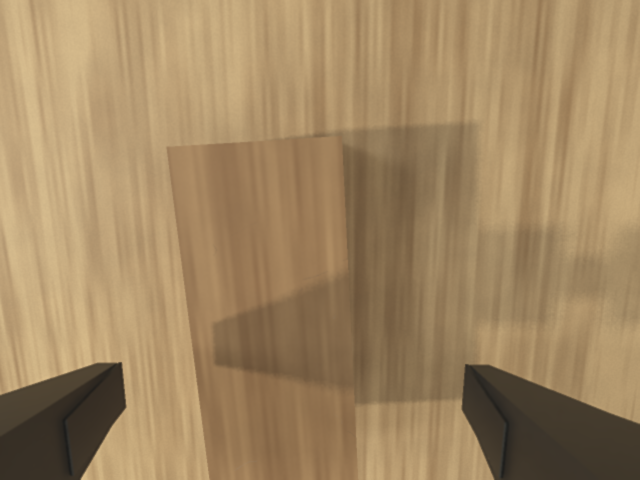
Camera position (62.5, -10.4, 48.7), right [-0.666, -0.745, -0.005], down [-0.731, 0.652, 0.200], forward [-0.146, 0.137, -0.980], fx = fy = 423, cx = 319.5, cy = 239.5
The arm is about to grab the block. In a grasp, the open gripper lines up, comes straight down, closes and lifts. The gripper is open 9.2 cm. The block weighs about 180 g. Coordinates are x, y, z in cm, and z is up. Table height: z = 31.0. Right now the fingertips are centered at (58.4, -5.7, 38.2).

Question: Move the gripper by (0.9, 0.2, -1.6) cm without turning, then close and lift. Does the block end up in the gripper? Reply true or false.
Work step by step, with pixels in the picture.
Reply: Open fingertips: (122, 339) and (422, 341)
Their height above the table: 5.6 cm
Way in: clear.
Between the pads: nothing. They close 0.6 cm short of it.
Answer: false
